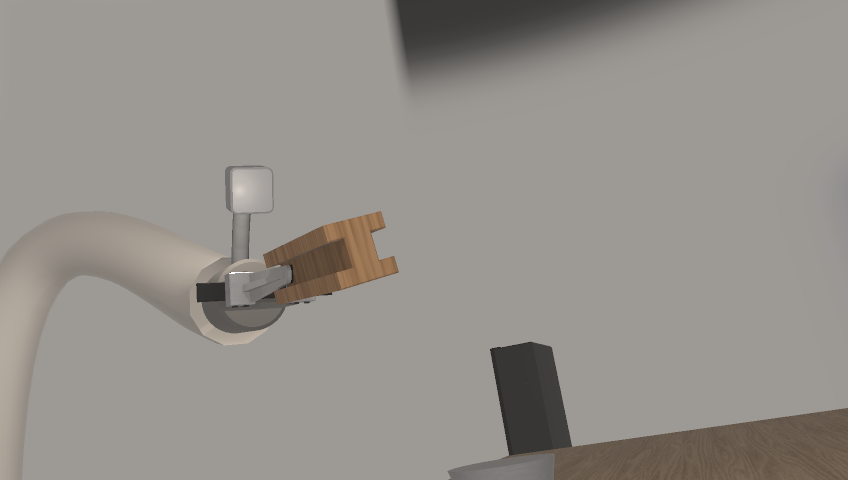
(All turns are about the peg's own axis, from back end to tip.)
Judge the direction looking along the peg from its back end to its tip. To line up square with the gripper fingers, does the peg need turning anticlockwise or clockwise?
anticlockwise
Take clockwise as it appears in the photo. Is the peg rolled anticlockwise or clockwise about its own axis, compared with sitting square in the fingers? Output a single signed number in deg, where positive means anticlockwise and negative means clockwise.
13
